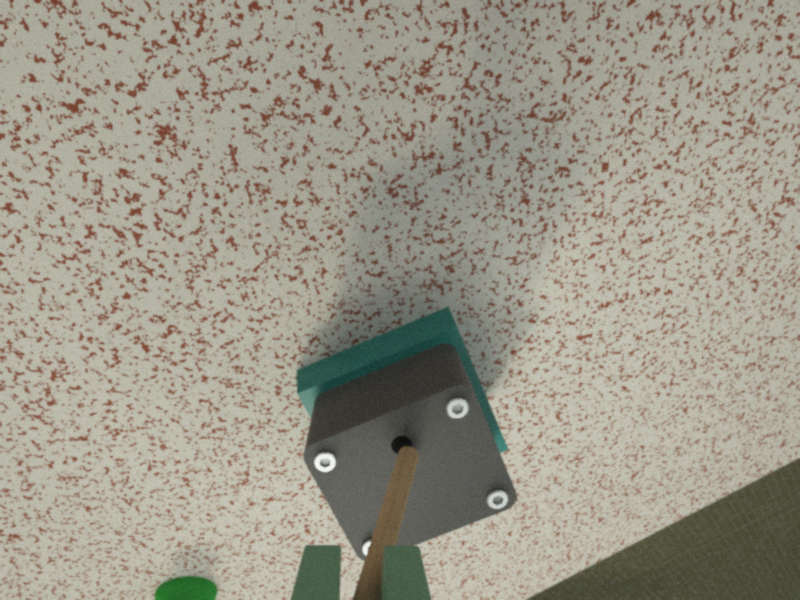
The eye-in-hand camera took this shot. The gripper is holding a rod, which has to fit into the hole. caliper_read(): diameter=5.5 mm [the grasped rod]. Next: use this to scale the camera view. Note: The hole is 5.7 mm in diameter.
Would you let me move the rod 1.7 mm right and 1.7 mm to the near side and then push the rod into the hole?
No. That move goes the wrong way. Tilt the rod's back end 16° right and 8° to the near side, pivoting on its tip. Move the rod 1.7 mm left and 1.7 mm to the near side. Then push it straight in.
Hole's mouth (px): [401, 445]
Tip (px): [409, 453]
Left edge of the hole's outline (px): [391, 446]
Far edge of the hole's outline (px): [402, 454]
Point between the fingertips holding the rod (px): [360, 584]
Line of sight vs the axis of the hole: 32°
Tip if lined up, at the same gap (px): [402, 448]
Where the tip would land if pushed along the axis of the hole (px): [408, 449]
